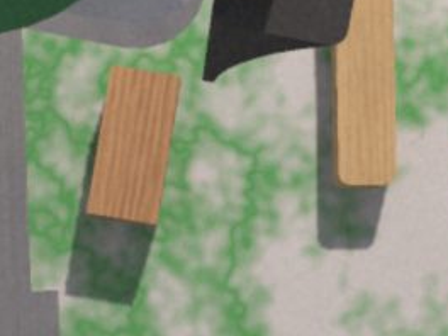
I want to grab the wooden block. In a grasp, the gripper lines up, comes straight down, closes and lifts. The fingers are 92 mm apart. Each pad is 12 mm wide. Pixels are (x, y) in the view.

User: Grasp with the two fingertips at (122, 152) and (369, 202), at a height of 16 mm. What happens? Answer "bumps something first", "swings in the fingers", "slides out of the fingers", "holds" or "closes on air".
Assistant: bumps something first
